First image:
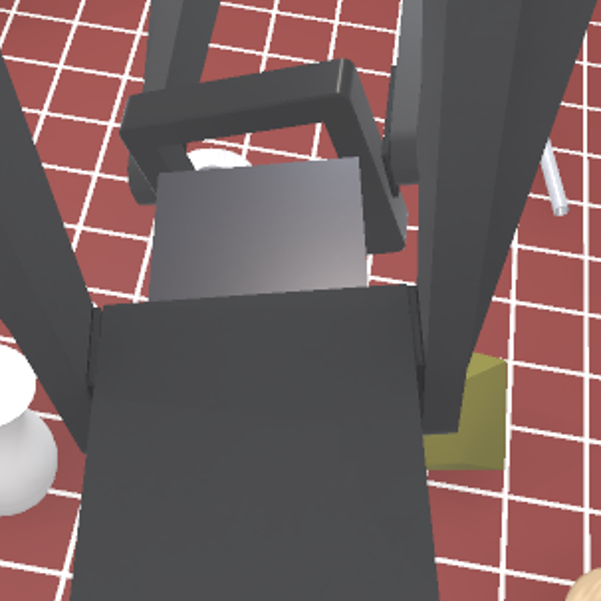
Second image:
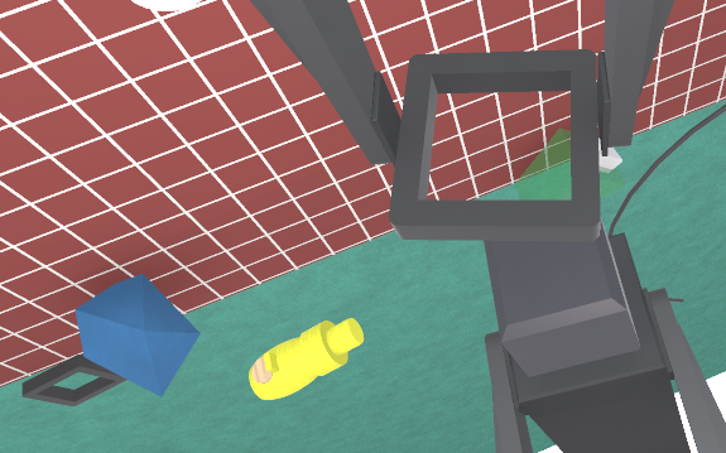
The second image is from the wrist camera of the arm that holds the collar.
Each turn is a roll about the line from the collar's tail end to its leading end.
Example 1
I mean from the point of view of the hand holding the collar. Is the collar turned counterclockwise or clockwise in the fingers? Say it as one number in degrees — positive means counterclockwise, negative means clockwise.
-4

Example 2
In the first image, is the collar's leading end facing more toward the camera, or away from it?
toward

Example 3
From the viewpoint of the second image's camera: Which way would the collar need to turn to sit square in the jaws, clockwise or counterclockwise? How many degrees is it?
4° counterclockwise

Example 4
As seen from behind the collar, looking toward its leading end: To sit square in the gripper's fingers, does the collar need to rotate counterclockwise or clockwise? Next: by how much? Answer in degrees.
4° counterclockwise

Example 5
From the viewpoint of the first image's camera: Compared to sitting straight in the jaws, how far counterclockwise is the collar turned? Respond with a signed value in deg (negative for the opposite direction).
4
